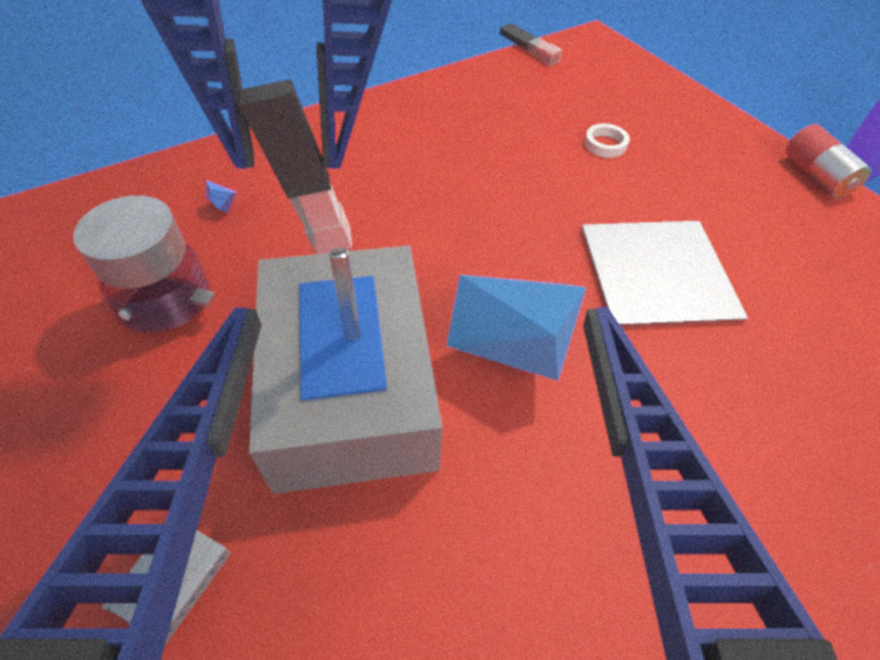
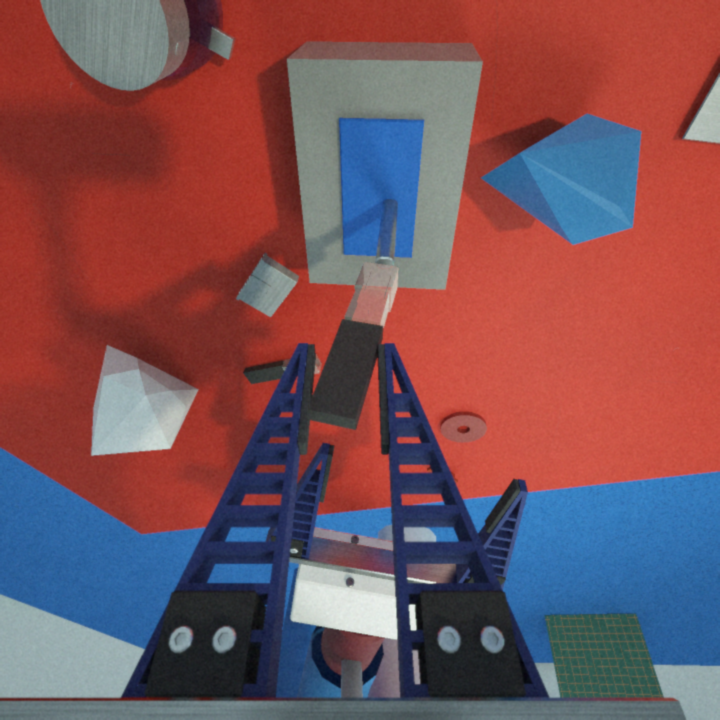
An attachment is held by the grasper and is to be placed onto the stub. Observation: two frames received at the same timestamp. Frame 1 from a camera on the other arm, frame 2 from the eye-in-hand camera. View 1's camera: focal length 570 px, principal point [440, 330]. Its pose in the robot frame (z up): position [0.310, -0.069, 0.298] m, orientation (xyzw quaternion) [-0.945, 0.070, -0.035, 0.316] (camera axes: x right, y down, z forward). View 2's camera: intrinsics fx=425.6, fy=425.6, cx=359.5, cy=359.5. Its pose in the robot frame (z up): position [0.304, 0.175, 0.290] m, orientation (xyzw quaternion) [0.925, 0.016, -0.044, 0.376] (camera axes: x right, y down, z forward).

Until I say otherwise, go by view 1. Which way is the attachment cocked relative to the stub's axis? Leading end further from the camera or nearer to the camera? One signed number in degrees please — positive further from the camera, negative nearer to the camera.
6.9

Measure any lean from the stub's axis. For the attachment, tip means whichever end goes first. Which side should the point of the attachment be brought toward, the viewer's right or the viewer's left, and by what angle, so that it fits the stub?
The viewer's left, 9.6°

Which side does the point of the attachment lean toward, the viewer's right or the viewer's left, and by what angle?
The viewer's right, 9.6°

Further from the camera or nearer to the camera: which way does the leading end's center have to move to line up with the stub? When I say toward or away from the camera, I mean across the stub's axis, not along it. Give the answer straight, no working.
further

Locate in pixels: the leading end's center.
[333, 240]

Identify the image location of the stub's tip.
[338, 251]

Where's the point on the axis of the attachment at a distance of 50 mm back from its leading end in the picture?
[284, 134]

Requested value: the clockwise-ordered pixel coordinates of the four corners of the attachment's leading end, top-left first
[314, 232], [350, 225], [352, 249], [316, 256]

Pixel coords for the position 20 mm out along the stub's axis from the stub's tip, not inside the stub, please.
[331, 210]

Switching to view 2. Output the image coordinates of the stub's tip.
[384, 263]

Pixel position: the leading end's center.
[380, 275]

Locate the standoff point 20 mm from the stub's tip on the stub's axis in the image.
[381, 293]

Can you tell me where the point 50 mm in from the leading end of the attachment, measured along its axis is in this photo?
[345, 379]

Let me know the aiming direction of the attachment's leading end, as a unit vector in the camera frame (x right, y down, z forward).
[0.25, -0.76, 0.60]

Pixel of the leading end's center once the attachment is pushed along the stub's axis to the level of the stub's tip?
[381, 265]

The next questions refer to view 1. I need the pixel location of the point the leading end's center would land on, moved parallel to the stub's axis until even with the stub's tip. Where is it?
[335, 253]
